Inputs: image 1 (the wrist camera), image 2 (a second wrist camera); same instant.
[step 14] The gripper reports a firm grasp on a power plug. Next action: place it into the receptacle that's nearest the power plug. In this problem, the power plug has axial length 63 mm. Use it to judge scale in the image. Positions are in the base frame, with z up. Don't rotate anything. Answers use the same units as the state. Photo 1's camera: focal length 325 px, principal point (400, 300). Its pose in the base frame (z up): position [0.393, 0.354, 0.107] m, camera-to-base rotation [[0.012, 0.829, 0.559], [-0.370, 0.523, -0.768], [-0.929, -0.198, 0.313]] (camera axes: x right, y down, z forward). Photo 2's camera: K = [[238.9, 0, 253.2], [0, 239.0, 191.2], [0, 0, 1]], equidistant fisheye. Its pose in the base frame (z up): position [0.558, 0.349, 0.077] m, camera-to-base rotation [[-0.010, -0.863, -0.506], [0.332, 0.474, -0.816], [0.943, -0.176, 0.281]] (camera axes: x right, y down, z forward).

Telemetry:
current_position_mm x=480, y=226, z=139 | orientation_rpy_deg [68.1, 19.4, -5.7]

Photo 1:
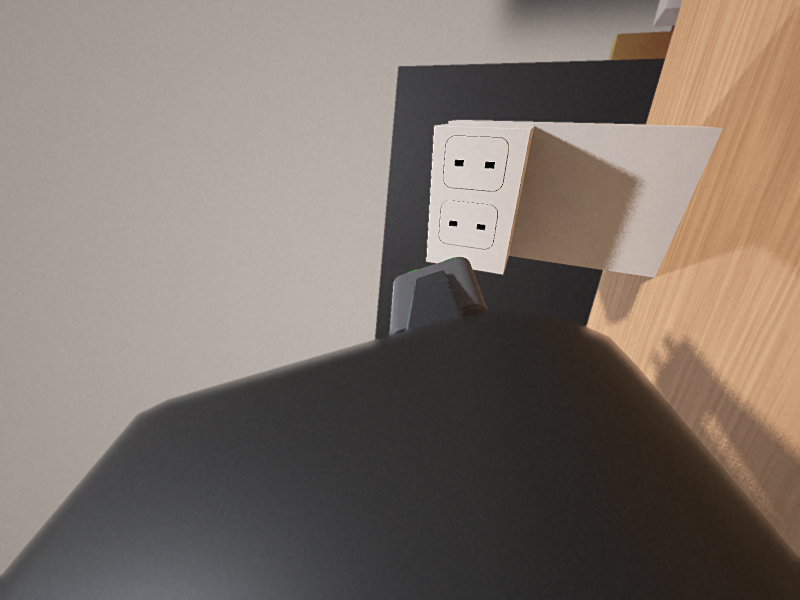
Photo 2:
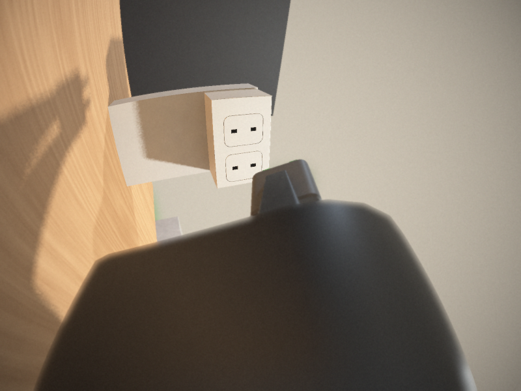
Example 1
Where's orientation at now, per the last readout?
[68.1, 19.4, -5.7]
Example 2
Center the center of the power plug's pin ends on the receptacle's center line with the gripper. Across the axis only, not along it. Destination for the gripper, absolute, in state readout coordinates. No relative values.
x=481, y=226, z=137
